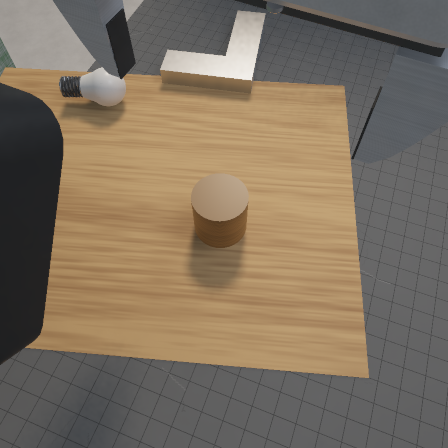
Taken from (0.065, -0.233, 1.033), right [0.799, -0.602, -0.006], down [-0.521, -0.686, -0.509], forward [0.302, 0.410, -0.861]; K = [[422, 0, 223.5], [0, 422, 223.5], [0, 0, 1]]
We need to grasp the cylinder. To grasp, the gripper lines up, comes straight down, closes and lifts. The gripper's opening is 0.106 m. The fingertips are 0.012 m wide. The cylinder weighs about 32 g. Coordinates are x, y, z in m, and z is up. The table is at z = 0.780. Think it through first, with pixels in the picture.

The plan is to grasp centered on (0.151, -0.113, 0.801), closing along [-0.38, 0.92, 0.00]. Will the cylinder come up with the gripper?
Open fingertips: (154, 176) and (294, 246)
Their height above the table: 0.021 m
Way in: clear.
The fingers overlap it by 0.014 m from their tips.
Width at the pads: 0.035 m
Once gripped, the pads press on it head-on.
Weight: about 32 g
Center of mass: (220, 211), 0.000 m horizontally from the middle of where it's gripped
The pads can hold that.
Answer: Yes
